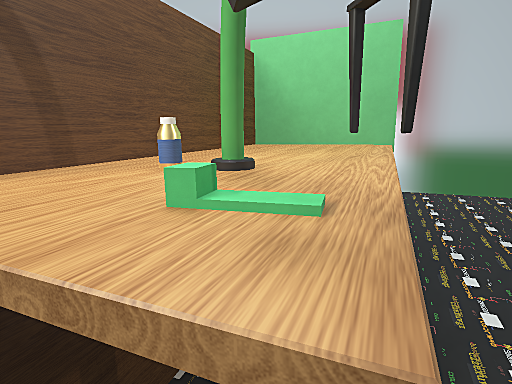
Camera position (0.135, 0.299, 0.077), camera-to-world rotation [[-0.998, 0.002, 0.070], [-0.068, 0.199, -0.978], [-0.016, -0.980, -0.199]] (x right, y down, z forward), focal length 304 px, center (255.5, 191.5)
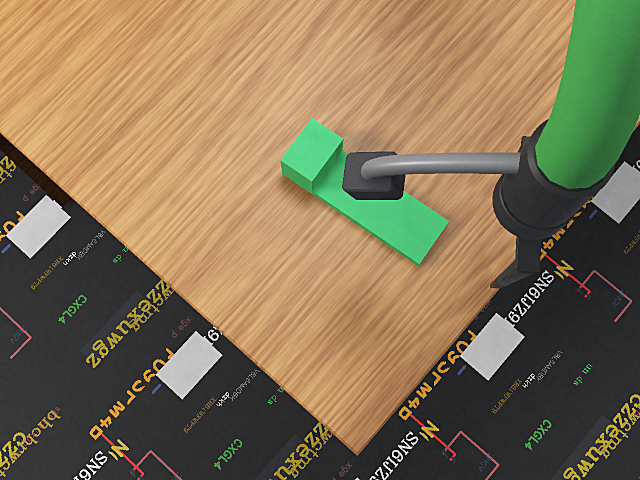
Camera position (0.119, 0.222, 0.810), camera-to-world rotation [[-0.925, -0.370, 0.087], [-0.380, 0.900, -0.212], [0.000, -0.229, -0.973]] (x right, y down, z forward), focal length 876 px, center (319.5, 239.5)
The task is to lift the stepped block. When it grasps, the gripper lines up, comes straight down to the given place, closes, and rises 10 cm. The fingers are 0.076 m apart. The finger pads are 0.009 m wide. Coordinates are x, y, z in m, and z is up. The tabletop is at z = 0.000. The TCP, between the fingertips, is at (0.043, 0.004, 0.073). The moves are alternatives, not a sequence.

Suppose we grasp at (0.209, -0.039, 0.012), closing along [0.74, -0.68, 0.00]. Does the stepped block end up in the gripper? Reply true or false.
false

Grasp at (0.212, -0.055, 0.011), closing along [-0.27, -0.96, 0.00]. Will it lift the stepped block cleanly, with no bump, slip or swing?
No.

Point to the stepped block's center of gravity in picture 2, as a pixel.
(343, 180)
